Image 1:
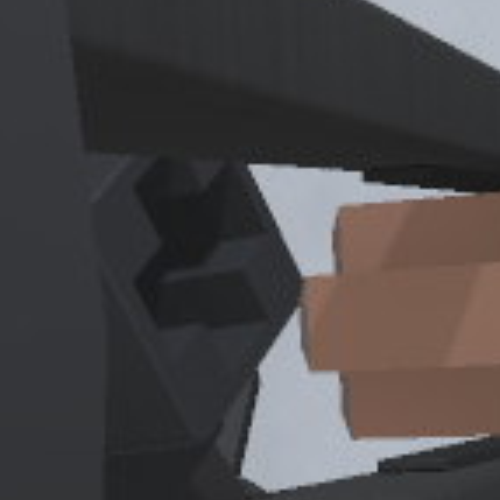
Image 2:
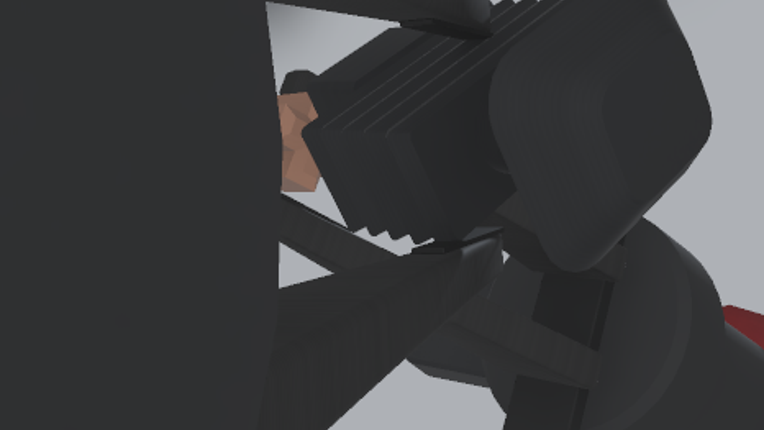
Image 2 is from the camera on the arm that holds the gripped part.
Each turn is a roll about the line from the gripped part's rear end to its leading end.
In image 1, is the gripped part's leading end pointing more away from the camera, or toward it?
toward

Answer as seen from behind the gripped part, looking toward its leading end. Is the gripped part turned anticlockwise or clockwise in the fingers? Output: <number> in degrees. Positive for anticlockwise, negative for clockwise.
29

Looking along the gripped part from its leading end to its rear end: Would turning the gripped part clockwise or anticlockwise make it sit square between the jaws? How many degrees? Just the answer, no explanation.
anticlockwise, 29 deg

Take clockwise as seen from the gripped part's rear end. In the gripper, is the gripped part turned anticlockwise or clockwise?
anticlockwise
